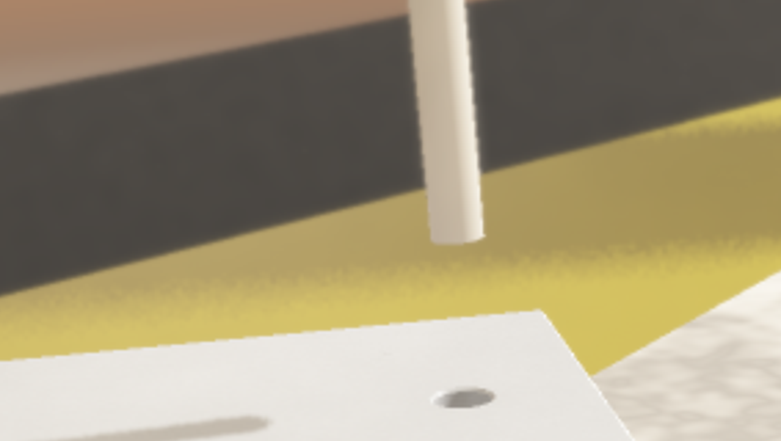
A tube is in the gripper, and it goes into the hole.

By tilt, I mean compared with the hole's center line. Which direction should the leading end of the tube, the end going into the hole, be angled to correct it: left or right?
left
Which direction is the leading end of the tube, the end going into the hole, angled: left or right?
right
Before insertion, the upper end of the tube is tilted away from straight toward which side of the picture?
Left
